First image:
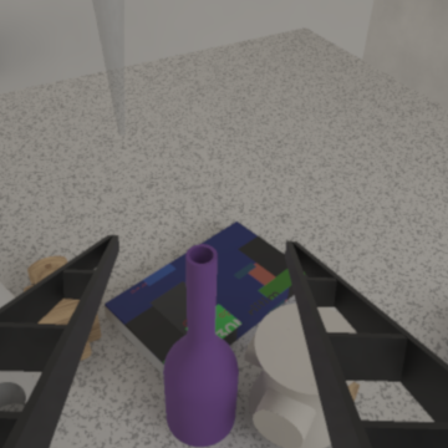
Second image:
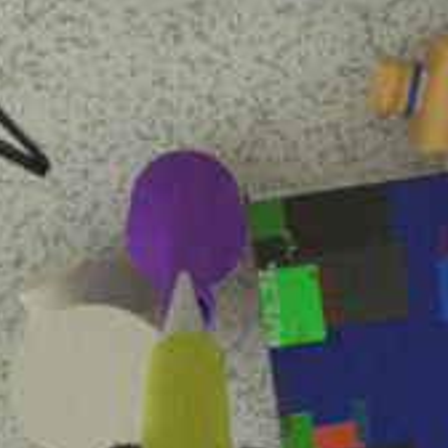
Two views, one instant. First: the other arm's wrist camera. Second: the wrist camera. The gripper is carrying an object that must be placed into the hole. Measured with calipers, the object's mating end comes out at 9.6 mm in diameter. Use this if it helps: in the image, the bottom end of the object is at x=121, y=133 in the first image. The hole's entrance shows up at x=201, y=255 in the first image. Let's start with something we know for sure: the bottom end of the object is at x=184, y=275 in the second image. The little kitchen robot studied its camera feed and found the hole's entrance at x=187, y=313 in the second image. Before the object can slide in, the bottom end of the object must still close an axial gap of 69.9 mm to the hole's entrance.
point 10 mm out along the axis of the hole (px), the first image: x=201, y=237
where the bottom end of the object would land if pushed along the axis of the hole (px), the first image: x=136, y=287
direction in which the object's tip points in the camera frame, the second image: [-0.04, -0.33, 0.94]

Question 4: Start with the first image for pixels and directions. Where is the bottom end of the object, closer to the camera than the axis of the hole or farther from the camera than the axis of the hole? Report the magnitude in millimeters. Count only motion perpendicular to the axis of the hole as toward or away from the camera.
16 mm closer

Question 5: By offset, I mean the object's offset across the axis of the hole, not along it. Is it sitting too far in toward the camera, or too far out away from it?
Too far in toward the camera
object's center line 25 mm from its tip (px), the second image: x=184, y=317
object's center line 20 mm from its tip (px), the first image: x=115, y=74
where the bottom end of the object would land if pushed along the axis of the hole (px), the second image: x=182, y=194
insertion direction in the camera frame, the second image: [-0.04, -0.33, 0.94]
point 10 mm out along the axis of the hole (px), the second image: x=188, y=325
